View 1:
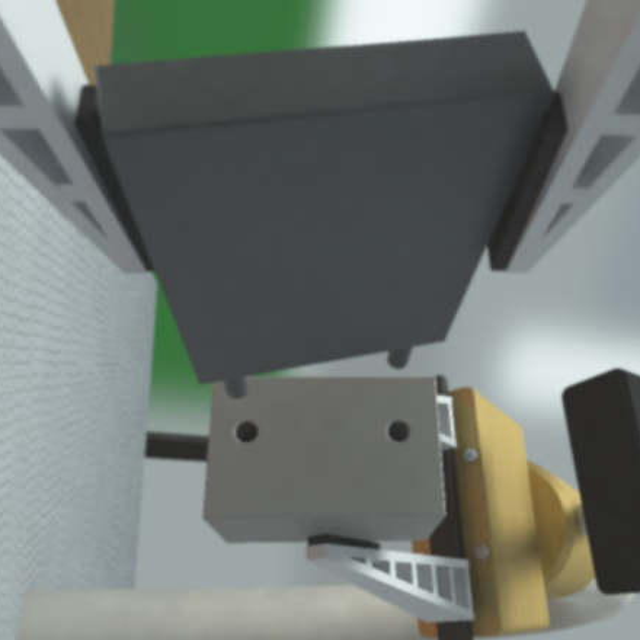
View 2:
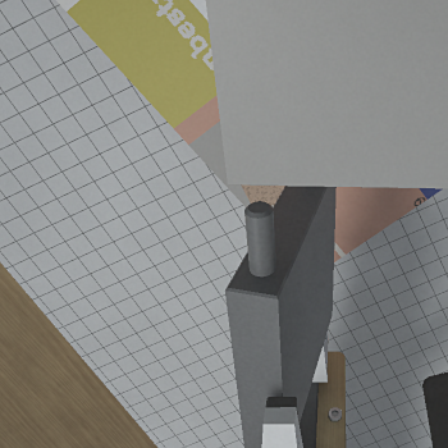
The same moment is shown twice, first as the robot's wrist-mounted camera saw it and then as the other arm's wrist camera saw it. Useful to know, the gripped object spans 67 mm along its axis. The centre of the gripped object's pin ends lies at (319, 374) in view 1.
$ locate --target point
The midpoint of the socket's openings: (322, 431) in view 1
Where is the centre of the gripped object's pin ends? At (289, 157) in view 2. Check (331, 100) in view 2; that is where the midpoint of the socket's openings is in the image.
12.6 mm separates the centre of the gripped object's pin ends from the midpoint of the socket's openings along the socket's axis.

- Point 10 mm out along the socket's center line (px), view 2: (330, 148)
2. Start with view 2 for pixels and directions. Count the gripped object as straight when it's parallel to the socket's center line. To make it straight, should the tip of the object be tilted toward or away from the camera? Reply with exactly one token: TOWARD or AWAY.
TOWARD
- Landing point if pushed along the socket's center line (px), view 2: (287, 98)
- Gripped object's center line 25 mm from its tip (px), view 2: (291, 256)
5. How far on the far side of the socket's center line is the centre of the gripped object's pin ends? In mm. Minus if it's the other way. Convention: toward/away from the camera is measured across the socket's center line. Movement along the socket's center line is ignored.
+0.8
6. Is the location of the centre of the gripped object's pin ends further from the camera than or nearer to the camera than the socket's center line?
Further
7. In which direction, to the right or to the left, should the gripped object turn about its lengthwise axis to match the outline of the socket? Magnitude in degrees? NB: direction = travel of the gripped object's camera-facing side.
13° right
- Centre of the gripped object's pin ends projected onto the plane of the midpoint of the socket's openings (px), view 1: (320, 399)
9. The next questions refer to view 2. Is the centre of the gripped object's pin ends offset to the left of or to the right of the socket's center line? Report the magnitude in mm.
7.8 mm left
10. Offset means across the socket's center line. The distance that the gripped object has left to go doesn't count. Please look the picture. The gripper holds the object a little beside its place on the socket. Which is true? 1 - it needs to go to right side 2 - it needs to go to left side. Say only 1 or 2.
1
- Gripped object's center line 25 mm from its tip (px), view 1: (322, 308)
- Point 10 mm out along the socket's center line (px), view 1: (321, 414)
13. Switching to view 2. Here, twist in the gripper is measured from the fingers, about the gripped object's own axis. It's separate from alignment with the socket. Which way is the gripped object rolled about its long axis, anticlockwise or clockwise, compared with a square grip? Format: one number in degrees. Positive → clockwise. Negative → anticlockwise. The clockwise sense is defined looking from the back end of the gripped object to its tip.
-12
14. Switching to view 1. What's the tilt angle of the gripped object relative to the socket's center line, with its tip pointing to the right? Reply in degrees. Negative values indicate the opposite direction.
-3
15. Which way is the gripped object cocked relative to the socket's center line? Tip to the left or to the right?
Left
